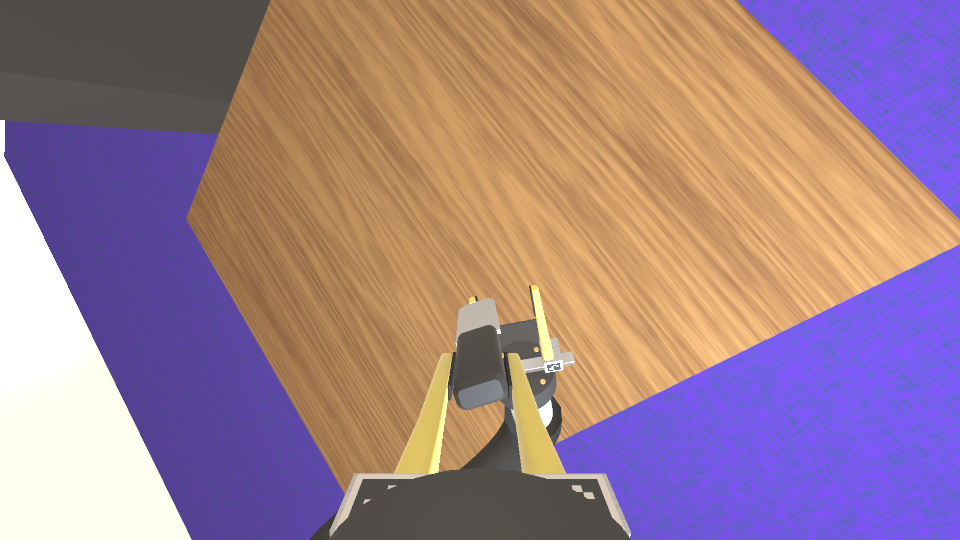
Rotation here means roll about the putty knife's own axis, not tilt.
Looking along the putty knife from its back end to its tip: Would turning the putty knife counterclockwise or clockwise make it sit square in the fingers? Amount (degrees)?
clockwise, 18°
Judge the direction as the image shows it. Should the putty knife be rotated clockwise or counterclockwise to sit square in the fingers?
clockwise
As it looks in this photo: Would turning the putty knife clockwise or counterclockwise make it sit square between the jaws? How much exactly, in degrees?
clockwise, 18°
